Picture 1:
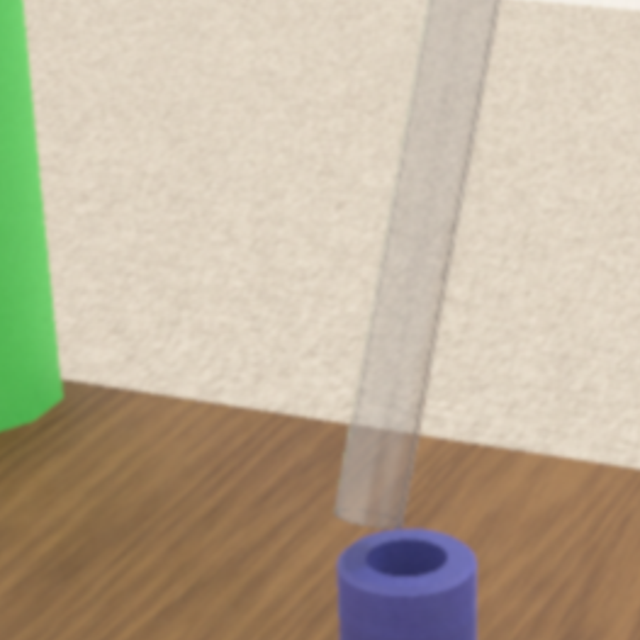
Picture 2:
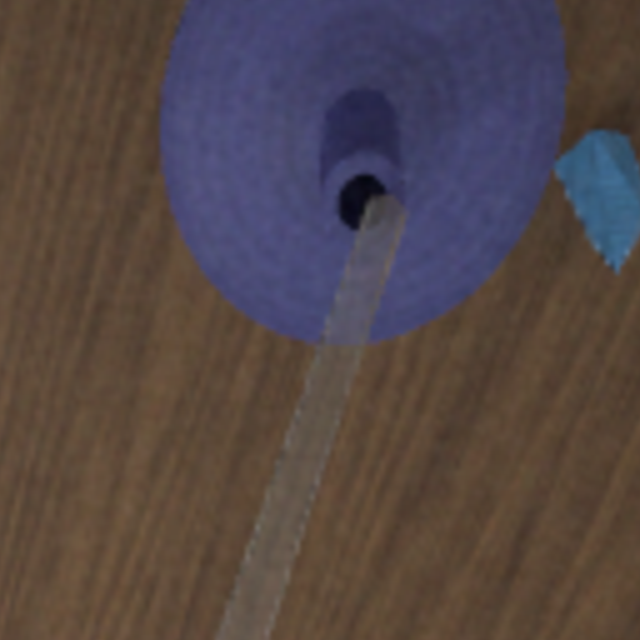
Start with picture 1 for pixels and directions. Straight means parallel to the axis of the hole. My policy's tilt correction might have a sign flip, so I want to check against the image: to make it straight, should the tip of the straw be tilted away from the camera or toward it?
The tip should be tilted away from the camera.
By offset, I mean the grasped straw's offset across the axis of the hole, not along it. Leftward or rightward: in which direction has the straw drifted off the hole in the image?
Leftward
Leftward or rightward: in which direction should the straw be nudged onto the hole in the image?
Rightward
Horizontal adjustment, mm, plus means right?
2.5 mm
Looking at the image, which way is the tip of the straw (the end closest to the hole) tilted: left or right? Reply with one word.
left
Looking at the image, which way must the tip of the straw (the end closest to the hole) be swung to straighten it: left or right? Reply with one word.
right
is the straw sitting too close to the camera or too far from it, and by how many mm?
too far from the camera, 1.0 mm
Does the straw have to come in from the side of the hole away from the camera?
Yes
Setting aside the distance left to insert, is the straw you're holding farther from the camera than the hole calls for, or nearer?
Farther
